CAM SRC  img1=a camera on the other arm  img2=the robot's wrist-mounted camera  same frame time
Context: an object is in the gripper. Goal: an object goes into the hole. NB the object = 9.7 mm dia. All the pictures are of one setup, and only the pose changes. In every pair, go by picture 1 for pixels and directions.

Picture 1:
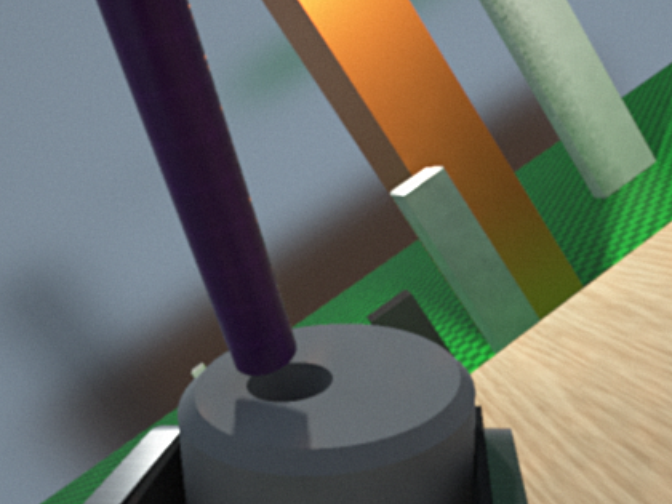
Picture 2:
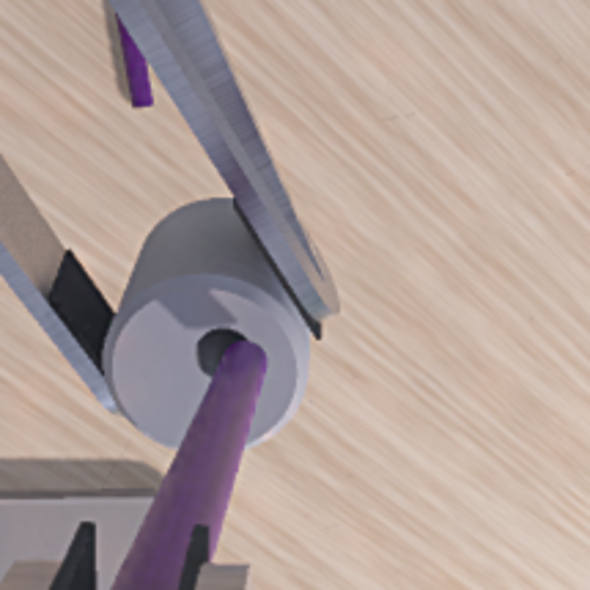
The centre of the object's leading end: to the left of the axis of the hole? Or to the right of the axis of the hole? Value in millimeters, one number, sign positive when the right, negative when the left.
-3.4
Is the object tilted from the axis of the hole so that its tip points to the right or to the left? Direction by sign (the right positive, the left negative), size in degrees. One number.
12
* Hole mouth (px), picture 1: [290, 381]
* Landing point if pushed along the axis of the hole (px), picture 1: [267, 373]

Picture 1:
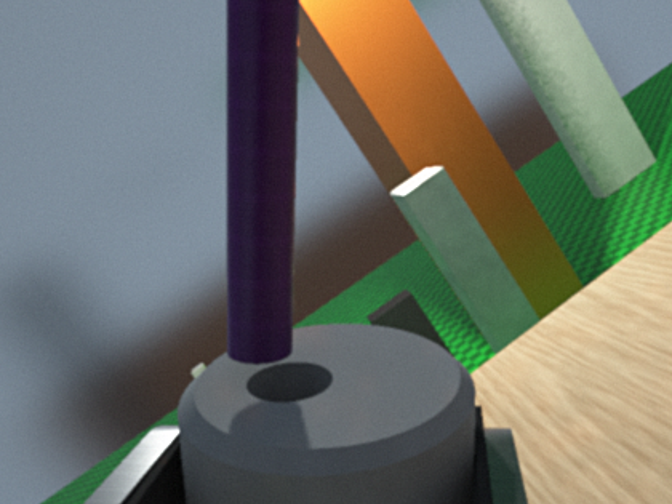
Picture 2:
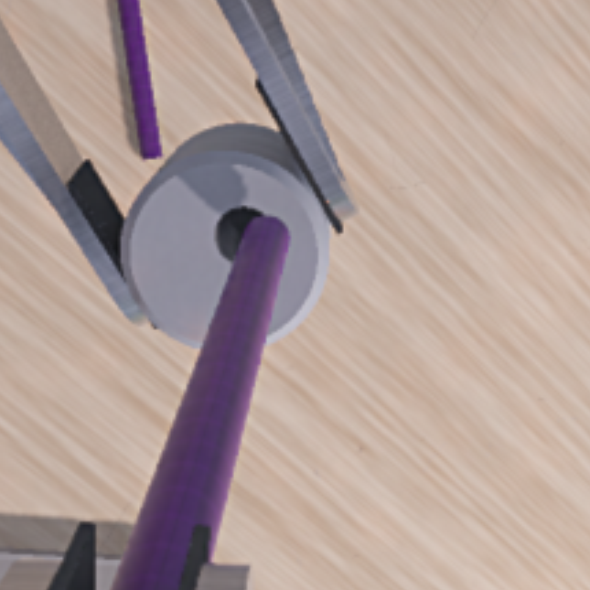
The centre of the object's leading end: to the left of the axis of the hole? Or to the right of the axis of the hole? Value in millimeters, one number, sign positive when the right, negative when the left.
-4.2
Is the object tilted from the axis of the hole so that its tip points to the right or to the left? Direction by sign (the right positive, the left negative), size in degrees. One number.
-4
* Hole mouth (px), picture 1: [290, 381]
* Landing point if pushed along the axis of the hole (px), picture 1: [261, 375]

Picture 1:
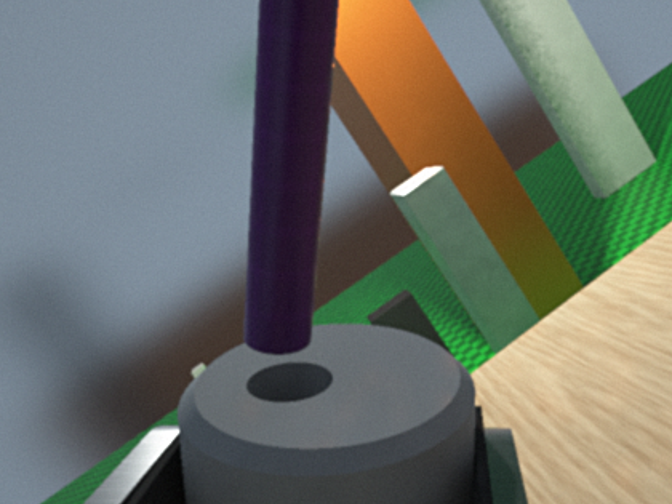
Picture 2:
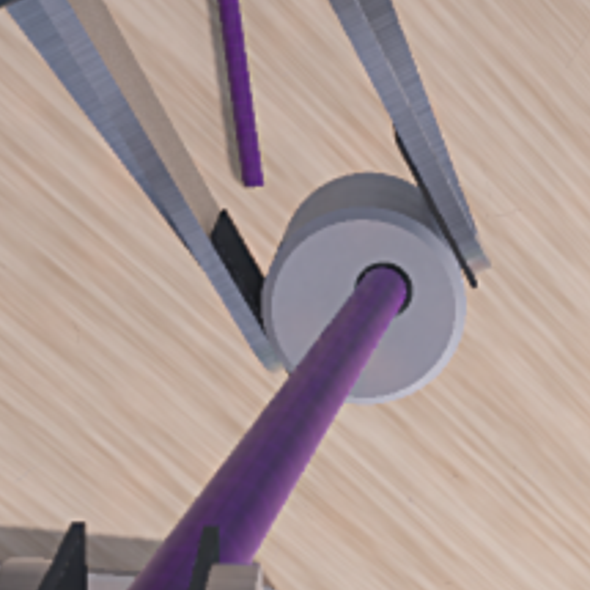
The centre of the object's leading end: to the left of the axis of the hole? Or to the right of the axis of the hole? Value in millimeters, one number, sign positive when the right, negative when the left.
-1.4
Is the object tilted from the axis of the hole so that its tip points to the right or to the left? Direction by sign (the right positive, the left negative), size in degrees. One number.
-6
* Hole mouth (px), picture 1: [290, 381]
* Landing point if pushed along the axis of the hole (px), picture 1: [280, 387]

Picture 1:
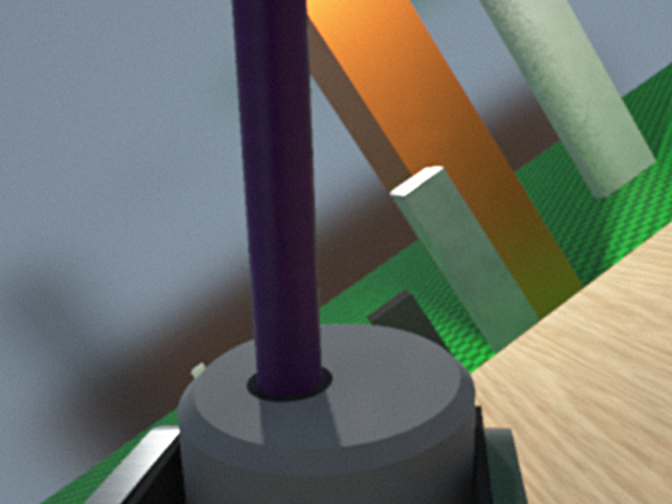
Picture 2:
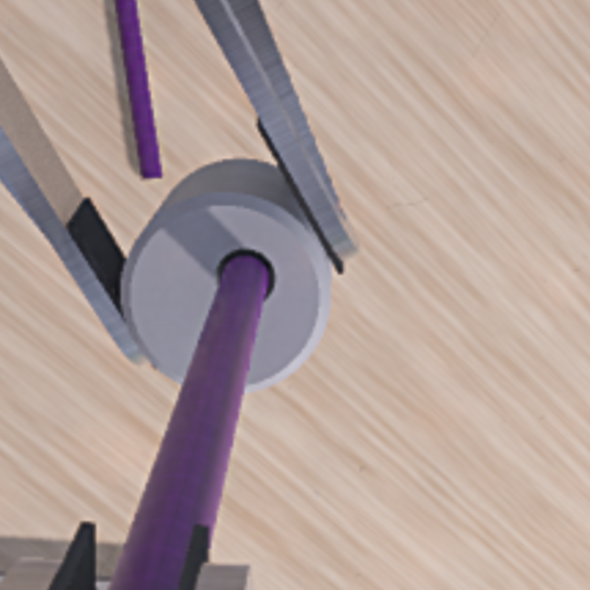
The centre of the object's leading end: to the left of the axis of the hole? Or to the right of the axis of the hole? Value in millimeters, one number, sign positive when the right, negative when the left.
0.0
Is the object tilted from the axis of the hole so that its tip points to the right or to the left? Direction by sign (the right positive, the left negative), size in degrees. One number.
0
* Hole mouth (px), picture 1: [290, 381]
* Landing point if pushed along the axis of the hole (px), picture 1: [290, 381]

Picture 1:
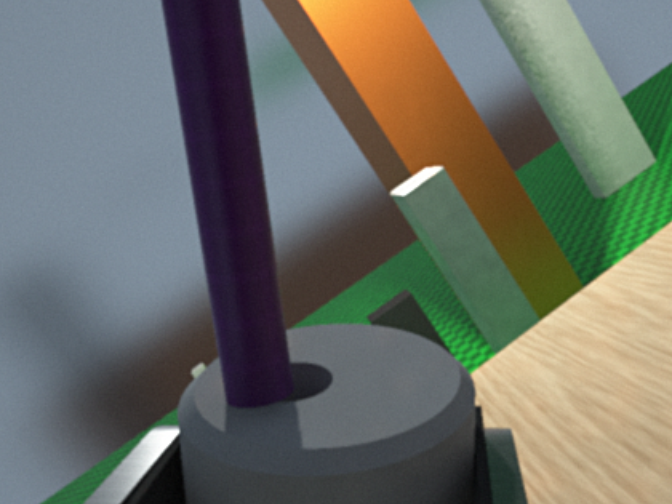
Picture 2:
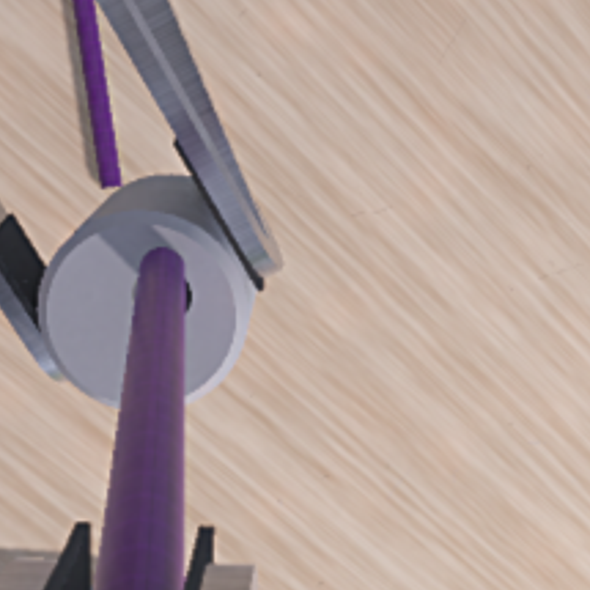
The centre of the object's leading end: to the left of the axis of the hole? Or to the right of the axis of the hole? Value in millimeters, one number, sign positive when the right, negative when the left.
-4.4
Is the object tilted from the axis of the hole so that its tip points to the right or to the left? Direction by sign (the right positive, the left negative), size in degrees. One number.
4
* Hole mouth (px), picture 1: [290, 381]
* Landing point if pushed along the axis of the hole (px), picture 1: [260, 397]
